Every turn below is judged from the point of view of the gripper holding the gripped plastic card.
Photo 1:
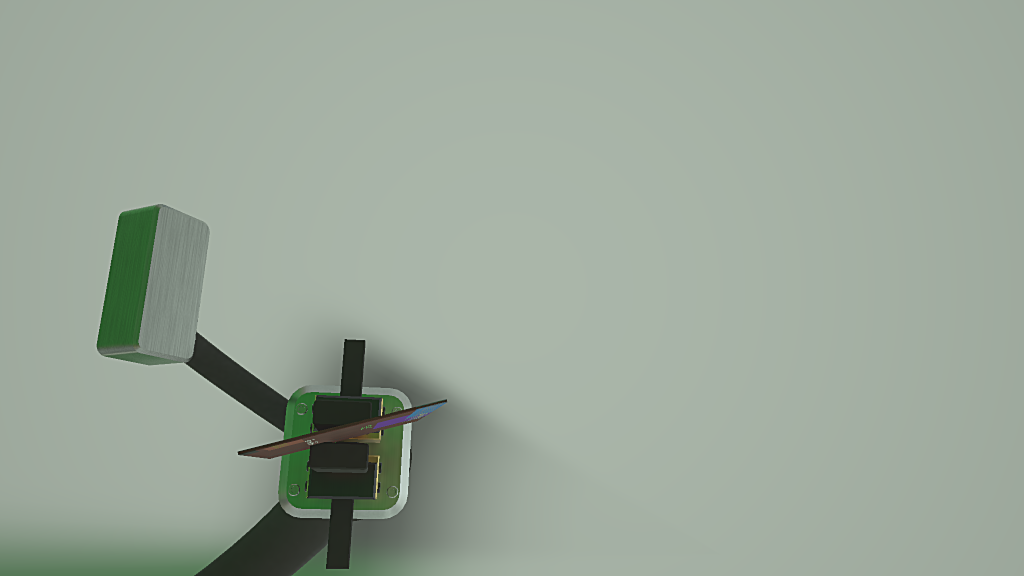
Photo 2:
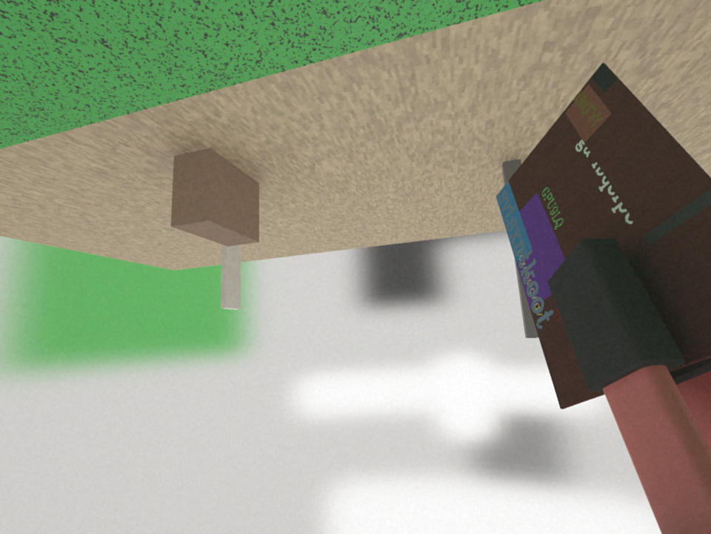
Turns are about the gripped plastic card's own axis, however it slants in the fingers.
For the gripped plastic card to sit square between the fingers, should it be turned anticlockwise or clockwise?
Anticlockwise
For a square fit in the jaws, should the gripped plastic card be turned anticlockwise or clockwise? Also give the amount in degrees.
Anticlockwise, 17°
